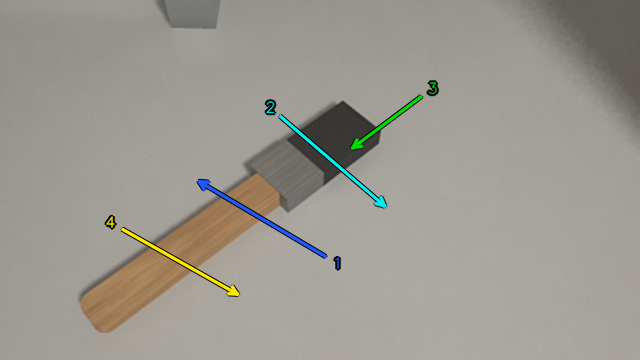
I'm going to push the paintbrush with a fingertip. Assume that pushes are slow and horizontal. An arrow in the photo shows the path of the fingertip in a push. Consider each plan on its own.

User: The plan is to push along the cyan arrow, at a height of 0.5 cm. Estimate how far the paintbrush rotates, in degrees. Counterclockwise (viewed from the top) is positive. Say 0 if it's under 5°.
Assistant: -39

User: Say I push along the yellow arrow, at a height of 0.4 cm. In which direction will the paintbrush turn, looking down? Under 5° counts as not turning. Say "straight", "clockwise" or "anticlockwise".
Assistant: anticlockwise

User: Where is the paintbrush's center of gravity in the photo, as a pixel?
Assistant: (256, 197)
